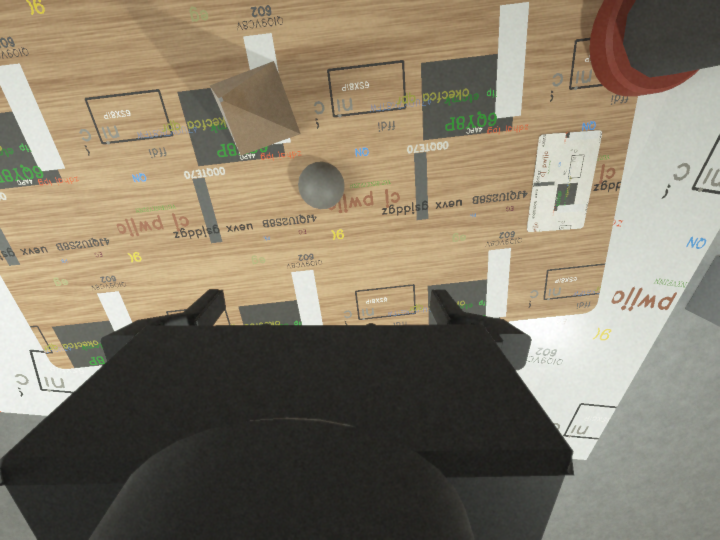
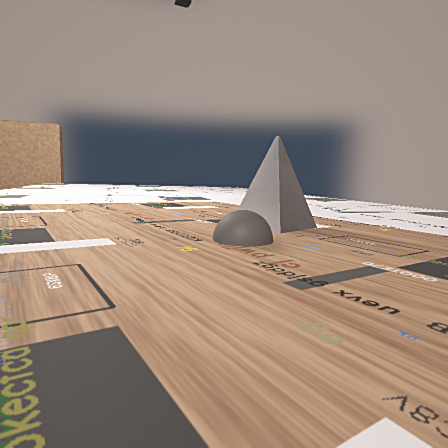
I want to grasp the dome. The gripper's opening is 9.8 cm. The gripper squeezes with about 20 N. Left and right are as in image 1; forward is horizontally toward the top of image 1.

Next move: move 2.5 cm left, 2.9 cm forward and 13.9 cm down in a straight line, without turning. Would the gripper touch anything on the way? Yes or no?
No
